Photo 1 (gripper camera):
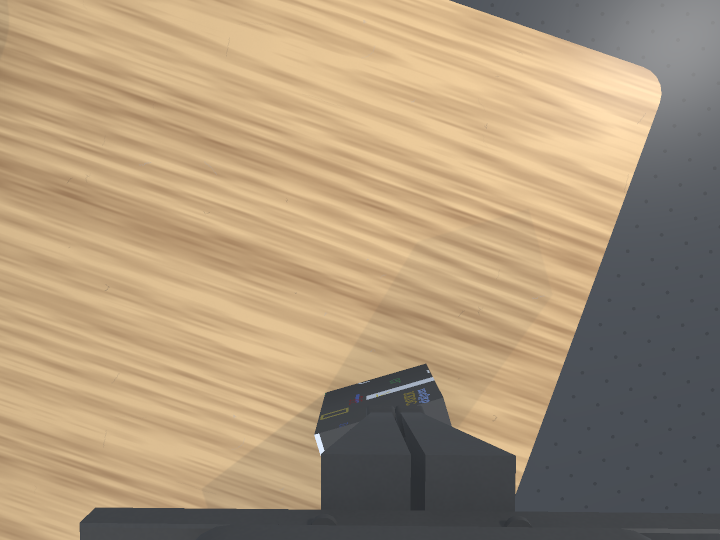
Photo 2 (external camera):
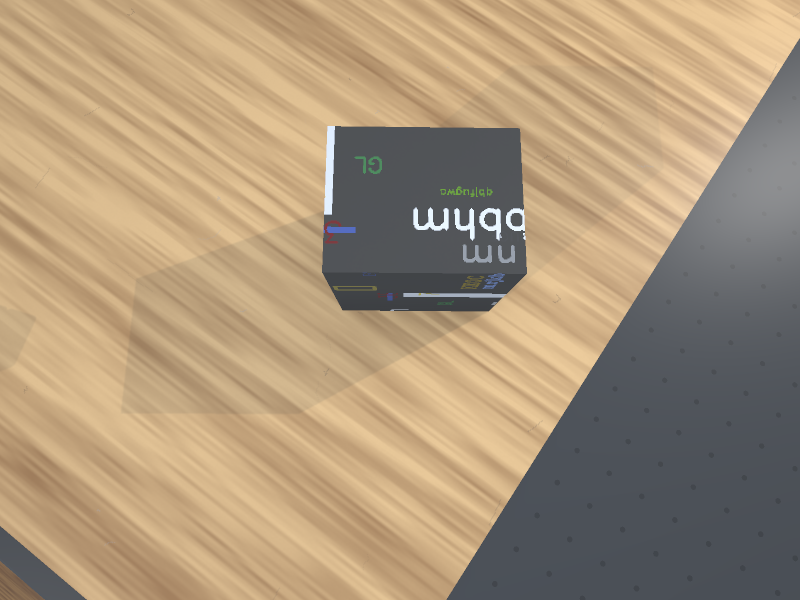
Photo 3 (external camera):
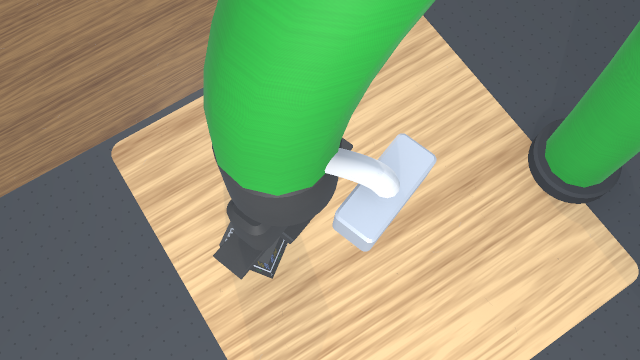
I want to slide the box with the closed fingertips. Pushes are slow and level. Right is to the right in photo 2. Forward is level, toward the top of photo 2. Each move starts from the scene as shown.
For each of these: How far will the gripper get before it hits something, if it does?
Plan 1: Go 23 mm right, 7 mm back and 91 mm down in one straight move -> About 58 mm
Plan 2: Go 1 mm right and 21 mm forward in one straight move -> All the way
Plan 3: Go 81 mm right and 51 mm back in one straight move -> All the way
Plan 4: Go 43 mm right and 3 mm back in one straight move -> All the way
